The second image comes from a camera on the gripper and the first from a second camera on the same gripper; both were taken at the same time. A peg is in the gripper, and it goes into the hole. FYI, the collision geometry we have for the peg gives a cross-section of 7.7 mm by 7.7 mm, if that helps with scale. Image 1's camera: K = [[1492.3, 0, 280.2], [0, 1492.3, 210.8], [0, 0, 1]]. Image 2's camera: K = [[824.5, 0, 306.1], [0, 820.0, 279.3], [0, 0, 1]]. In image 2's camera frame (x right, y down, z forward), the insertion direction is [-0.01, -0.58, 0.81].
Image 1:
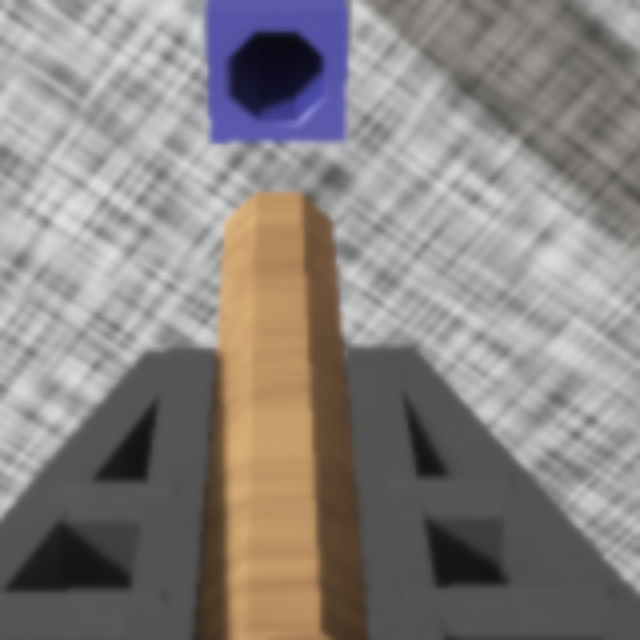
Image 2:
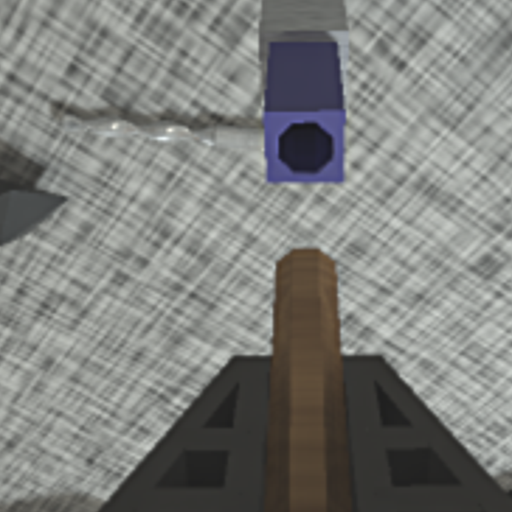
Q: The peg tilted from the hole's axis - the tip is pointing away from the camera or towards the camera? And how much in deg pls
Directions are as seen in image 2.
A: 0°
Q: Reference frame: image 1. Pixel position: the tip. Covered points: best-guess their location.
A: [279, 239]
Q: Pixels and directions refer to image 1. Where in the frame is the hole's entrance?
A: [277, 78]
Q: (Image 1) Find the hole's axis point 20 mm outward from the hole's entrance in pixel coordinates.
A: [278, 165]
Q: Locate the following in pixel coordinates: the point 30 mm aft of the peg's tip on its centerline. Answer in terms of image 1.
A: [282, 491]
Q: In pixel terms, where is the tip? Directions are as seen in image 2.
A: [305, 272]
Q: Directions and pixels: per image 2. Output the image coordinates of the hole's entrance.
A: [304, 148]
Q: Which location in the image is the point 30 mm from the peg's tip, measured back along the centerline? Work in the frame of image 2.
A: [307, 448]
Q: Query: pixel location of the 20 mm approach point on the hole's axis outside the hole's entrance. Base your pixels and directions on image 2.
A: [305, 212]
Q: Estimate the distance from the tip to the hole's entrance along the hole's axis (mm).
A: 34.2 mm
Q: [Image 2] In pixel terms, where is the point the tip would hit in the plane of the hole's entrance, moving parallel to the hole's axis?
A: [304, 150]
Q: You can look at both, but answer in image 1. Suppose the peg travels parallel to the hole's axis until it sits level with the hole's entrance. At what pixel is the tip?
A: [277, 73]
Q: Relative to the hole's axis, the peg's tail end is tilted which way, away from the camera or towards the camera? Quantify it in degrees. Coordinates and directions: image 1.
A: 0°
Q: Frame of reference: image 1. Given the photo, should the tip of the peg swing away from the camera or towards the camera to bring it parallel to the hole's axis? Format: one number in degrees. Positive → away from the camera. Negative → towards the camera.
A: 0
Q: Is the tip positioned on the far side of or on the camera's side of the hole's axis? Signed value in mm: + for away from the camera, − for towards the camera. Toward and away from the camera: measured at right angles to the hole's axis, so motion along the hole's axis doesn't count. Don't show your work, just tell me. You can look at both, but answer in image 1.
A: -0.4
